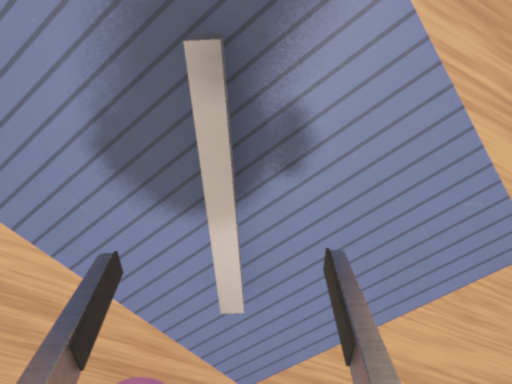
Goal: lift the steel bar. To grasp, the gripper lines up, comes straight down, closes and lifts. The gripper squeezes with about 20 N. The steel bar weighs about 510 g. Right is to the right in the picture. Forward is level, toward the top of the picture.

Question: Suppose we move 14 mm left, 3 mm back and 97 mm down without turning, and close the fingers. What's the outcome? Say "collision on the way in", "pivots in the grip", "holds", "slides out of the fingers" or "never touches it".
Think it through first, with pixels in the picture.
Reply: Open fingertips: [149, 144] and [268, 143]
Their height above the table: 23 mm
Way in: clear.
Between the pads: nothing. They close 5 mm short of it.
Answer: never touches it

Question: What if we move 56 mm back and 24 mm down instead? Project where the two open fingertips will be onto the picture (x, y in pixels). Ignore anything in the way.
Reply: [160, 316] and [303, 314]

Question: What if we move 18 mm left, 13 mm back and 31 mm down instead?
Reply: [105, 232] and [264, 230]

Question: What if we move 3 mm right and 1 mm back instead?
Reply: [131, 262] and [334, 260]
